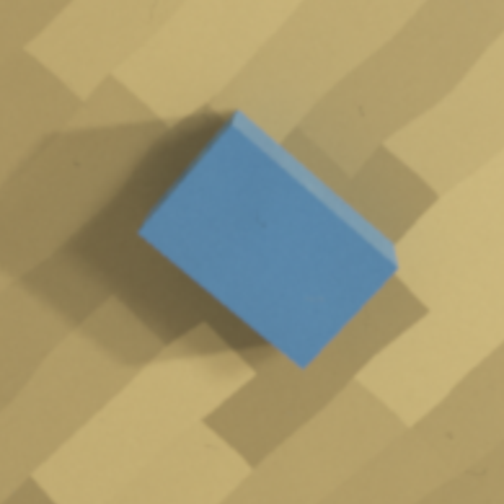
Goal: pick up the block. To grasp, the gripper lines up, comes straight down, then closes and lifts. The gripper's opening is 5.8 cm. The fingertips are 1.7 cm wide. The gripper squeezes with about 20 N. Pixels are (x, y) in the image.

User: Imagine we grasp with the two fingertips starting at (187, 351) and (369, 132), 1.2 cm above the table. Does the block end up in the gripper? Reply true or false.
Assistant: true
